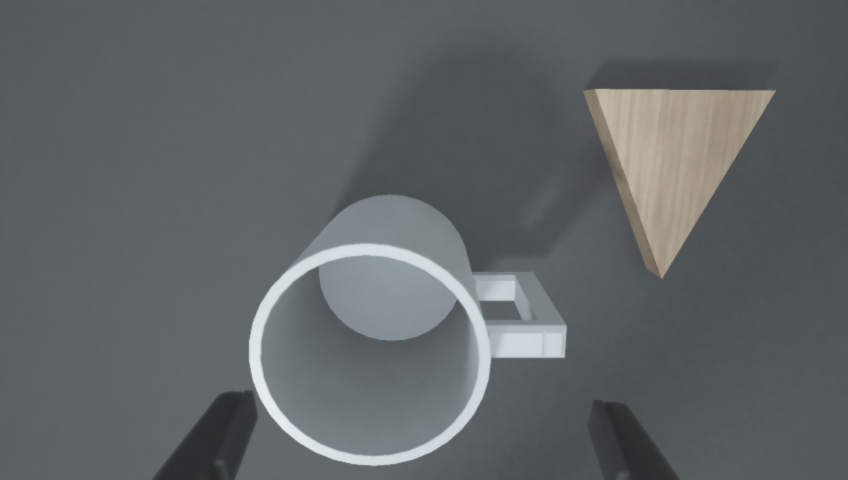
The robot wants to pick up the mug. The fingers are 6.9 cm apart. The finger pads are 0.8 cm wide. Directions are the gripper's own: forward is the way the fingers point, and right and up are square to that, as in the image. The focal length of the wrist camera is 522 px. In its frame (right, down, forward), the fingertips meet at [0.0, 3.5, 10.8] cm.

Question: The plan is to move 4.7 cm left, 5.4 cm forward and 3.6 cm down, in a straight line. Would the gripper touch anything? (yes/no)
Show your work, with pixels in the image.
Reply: Path of the gripper's tip: [422, 407] to [280, 358]
Height above the table: 15.3 cm to 9.2 cm
Nothing is in the way.
Answer: no

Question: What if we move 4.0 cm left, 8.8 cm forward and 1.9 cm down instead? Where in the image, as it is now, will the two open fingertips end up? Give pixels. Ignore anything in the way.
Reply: [225, 259] and [410, 264]

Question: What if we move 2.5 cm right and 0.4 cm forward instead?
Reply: [380, 392] and [704, 401]

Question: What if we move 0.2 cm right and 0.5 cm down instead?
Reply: [271, 421] and [596, 431]

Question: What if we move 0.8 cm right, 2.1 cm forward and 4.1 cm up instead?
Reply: [300, 182] and [638, 191]

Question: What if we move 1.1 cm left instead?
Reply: [206, 401] and [538, 410]
